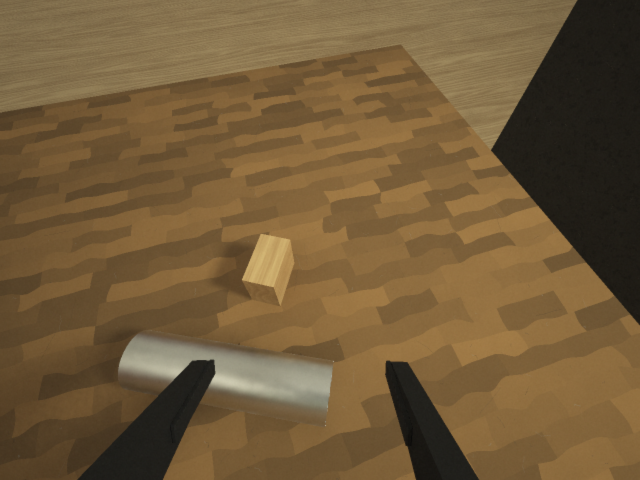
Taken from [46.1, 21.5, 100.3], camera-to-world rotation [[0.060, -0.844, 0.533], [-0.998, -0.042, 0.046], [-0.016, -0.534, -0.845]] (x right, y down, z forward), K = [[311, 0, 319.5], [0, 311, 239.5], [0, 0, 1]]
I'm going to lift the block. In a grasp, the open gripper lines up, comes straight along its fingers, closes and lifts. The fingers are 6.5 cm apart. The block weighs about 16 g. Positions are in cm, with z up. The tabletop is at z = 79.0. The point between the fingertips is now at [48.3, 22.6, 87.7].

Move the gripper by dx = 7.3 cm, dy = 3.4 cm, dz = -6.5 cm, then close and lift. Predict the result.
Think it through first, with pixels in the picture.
Open fingertips: [221, 269] and [315, 269]
Their height above the table: 2.2 cm
Way in: clear.
The fingers overlap it by 2.0 cm from their tips.
Width at the pads: 2.4 cm
Once gripped, the pads press on it head-on.
Weight: about 16 g
Center of mass: [270, 270]
The pads can hold that.
Answer: It's held firmly, and lifts cleanly.

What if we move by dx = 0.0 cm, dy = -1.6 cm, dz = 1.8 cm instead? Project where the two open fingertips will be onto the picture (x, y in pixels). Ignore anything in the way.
[246, 358] and [443, 360]

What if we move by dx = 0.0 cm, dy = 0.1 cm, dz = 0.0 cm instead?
[211, 365] and [381, 367]

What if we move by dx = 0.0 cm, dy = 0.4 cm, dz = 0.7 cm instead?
[199, 361] and [377, 363]

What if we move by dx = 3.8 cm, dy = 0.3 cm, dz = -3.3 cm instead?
[245, 303] and [366, 303]

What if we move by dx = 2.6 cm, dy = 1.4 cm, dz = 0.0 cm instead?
[197, 299] and [348, 300]

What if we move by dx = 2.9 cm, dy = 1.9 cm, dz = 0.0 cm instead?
[189, 292] and [338, 293]

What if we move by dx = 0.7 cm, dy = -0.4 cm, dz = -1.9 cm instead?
[241, 357] and [387, 358]
